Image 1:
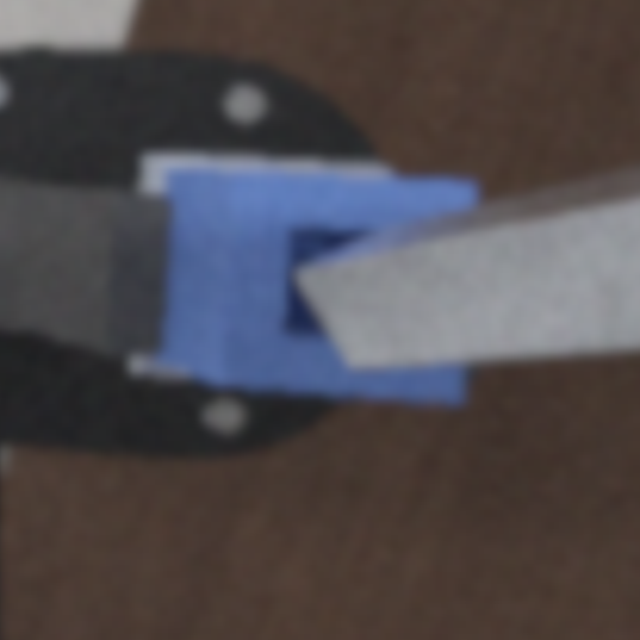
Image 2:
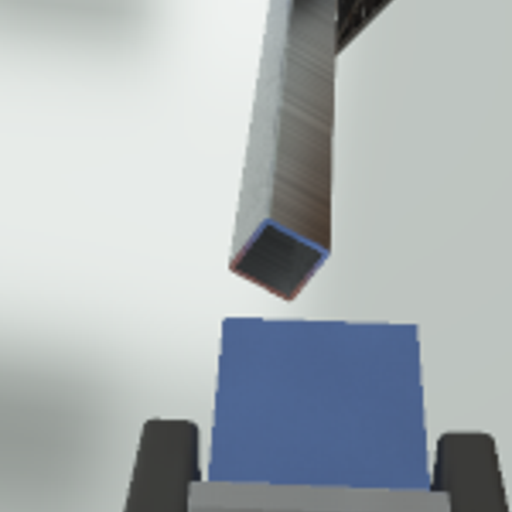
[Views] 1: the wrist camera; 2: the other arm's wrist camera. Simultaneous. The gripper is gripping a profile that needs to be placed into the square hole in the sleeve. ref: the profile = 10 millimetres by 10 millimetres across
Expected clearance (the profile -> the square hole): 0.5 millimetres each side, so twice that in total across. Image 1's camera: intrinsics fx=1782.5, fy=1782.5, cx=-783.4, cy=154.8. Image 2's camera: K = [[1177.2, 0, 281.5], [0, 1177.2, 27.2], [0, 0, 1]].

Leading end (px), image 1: (375, 297)
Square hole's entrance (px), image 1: (347, 285)
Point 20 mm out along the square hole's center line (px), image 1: (446, 301)
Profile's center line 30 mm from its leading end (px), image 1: (574, 266)
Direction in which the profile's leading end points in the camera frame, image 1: [0.16, 0.15, 0.98]
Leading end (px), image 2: (278, 260)
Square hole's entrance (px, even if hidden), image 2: (316, 383)
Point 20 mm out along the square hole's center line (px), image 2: (318, 255)
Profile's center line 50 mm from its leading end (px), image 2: (295, 74)
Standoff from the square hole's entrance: 18.8 mm
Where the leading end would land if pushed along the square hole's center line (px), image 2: (272, 380)
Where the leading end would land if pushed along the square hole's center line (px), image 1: (291, 282)
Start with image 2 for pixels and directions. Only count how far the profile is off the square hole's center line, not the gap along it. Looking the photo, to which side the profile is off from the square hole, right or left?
Left
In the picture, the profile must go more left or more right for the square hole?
More right
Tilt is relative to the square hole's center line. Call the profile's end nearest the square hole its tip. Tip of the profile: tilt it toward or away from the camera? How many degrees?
Away, 9°
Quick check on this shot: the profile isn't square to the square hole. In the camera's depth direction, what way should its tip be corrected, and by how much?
Away from the camera, 9°
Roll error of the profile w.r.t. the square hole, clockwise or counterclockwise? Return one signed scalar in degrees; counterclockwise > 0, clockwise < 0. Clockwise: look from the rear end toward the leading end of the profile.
30
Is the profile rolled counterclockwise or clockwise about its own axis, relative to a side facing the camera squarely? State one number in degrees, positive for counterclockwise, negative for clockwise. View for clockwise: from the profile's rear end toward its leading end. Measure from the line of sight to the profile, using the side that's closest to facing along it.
28
